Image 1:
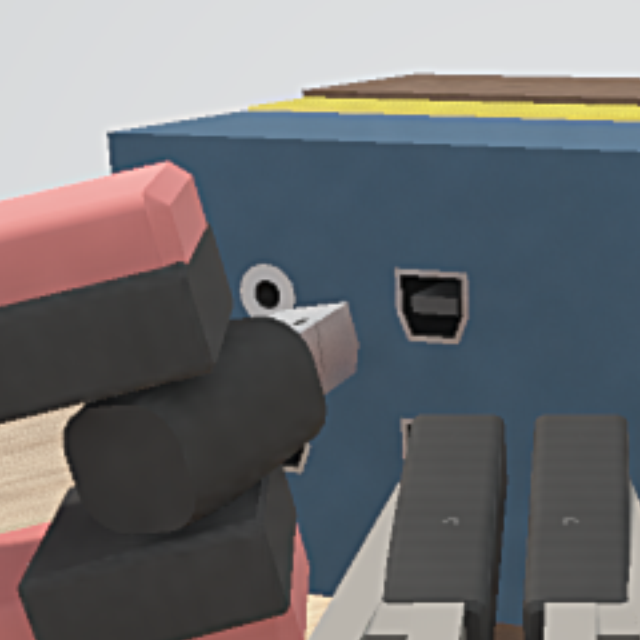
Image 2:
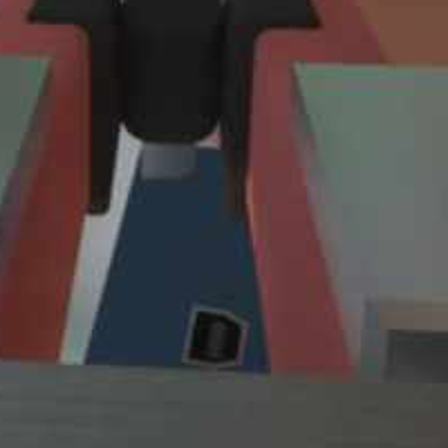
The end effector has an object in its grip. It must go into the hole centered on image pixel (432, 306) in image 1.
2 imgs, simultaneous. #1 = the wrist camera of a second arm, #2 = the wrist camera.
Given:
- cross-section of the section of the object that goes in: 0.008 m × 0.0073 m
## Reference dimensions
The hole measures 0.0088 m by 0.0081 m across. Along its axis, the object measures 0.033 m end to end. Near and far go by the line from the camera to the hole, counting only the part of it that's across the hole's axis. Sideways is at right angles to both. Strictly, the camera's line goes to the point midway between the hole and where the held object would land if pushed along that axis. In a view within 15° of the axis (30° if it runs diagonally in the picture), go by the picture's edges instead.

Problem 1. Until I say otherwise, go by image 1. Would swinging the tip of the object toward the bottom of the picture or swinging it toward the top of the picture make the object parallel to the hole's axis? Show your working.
Tip at (323, 339)
30 mm back along its center line: (147, 457)
If it were straight, that would be at (144, 422)
The difference has a component of 33.0 px toward the bottom of the picture
At about 12.09 px/mm, that's 33.0 / 12.09 = 2.7 mm
Its rear end leans asin(2.7 / 30) = 5° that way, so its tip points toward the top of the picture
Answer: down

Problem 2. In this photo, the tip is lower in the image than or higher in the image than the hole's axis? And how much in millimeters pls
higher, 1.9 mm

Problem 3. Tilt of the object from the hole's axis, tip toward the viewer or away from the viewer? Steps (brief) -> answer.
If it were straight, the object would be seen about 33° from end-on
It's seen about 36° from end-on
Its rear end leans 36 - 33 = 3° away from the viewer, so its tip points toward the viewer
Answer: toward

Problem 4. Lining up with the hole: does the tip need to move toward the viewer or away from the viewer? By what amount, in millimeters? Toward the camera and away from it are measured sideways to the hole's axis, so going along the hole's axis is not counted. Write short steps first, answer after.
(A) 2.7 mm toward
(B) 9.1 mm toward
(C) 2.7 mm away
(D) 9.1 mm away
Image 1: tip at (323, 339), hole at (432, 306)
Image 2: tip at (168, 155), hole at (215, 338)
Let g be the gap along the axis, d the offset away from image 1's camera, and s the offset downward in image 1
s ≈ -1.9 mm
In image 1 it looks 11.3 mm out along the axis: 0.47 g + 0.88 d + 0.01 s = 11.3
In image 2 it looks 25.1 mm out along the axis: 0.42 g - 0.89 d + 0.16 s = 25.1
Solving: g = 41.2 mm, d = -9.1 mm
Answer: D

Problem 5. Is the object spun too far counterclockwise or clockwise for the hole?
Counterclockwise
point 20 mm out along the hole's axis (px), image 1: (359, 342)
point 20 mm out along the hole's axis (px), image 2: (208, 279)
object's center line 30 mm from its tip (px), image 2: (172, 13)
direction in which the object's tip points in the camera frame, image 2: [0.05, 0.66, 0.75]
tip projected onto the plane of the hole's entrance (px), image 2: (189, 292)
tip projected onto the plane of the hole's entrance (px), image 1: (483, 266)

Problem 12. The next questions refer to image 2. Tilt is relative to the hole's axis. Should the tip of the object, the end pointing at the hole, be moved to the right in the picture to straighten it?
Yes

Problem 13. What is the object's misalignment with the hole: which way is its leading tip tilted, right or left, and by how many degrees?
Left, 6 degrees
